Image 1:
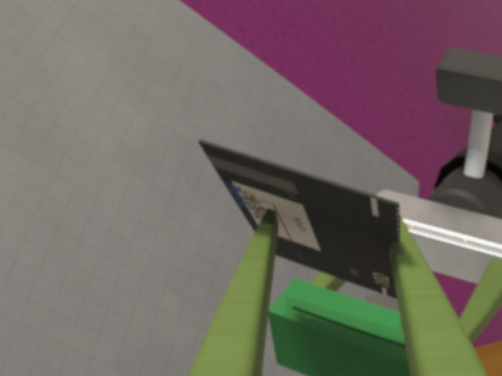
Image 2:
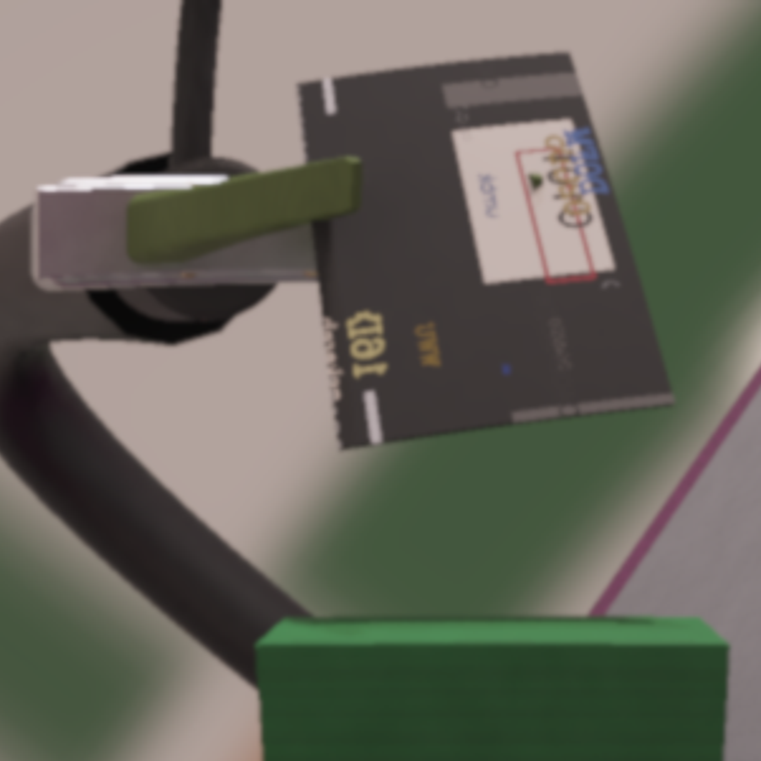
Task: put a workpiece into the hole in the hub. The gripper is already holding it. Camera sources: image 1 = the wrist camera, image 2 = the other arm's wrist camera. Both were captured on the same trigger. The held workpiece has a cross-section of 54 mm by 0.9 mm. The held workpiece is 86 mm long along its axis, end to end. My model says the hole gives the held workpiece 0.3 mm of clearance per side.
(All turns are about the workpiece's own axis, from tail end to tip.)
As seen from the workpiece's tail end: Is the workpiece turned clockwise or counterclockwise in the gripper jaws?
Clockwise
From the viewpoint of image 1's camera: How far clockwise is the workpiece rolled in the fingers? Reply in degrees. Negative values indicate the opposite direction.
+24
